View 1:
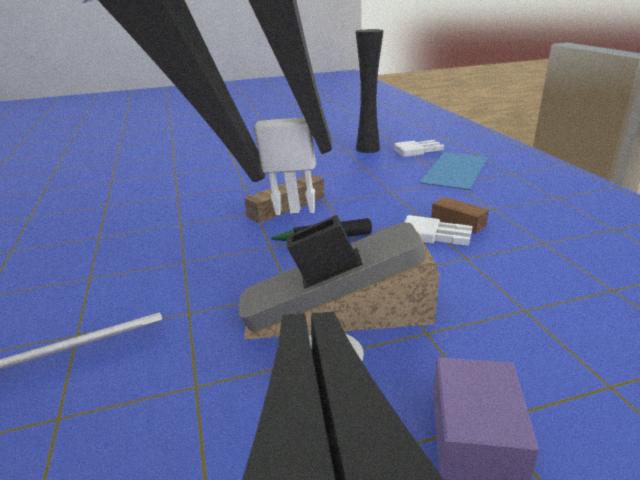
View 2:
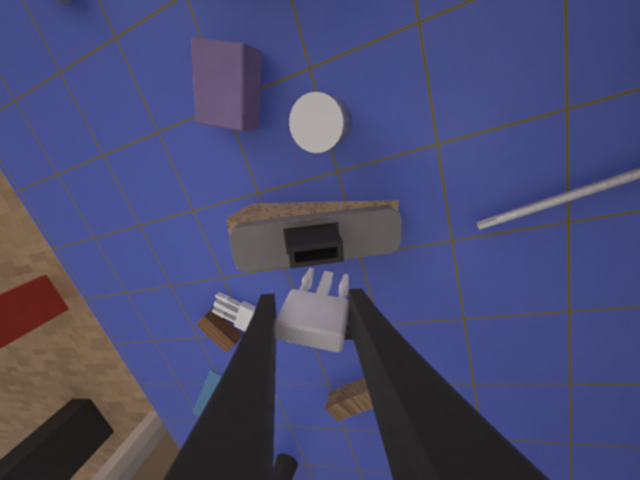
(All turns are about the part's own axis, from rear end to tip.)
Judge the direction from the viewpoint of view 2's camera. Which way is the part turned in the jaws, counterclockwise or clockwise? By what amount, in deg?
Clockwise, 5.2°
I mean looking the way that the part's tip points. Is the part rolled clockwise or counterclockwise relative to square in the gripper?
Clockwise
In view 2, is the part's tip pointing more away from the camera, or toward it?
Away
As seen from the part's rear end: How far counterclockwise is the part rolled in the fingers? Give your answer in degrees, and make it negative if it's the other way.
-5.2
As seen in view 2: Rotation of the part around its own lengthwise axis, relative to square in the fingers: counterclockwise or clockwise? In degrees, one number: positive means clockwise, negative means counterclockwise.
5.2
